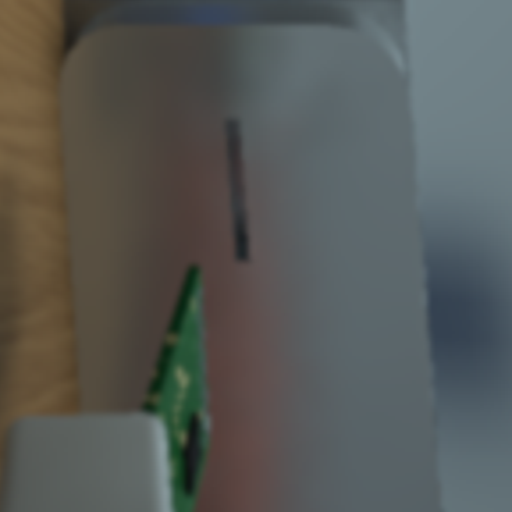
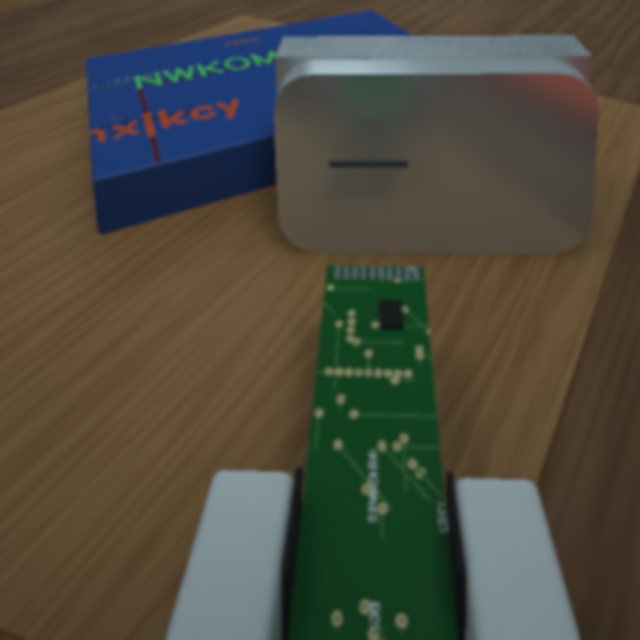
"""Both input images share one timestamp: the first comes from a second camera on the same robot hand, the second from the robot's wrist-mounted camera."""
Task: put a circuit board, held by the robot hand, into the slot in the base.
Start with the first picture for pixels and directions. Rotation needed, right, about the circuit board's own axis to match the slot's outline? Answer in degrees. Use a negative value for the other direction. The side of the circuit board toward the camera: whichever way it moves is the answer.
-1
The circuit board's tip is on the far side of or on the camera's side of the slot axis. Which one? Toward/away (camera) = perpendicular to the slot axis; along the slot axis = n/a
Far side
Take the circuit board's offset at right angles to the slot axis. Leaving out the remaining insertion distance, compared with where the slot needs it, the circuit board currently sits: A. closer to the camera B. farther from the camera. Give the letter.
B
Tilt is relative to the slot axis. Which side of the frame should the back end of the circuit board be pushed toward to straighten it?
Right
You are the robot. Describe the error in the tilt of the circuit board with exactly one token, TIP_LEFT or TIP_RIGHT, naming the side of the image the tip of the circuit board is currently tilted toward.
TIP_RIGHT
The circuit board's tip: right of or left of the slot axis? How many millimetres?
3 mm left
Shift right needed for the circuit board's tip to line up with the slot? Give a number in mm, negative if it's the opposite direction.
3
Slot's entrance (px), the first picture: (237, 190)
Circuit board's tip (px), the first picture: (199, 351)
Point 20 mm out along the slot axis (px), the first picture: (229, 260)
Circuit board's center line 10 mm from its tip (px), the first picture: (185, 404)
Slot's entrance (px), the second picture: (368, 164)
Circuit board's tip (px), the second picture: (375, 267)
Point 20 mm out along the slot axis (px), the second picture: (367, 208)
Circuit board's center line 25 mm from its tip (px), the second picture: (374, 374)
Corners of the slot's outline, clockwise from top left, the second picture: (328, 161), (408, 161), (408, 168), (328, 168)
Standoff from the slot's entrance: 37 mm
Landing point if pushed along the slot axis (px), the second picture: (375, 174)
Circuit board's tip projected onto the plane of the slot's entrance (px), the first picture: (220, 202)
